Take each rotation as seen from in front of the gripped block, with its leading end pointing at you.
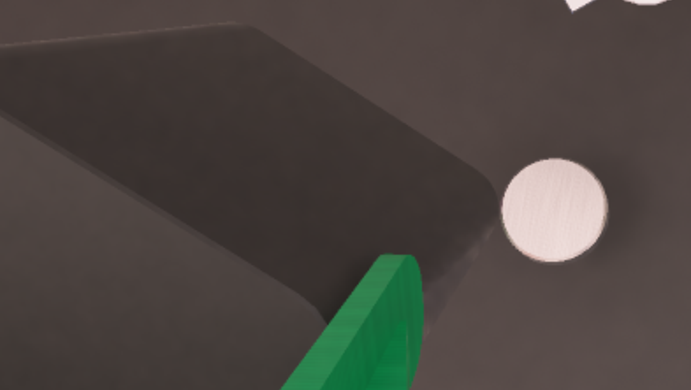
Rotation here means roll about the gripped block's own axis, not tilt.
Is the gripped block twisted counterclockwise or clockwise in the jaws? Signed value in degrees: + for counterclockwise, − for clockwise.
31

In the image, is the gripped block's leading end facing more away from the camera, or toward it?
Away
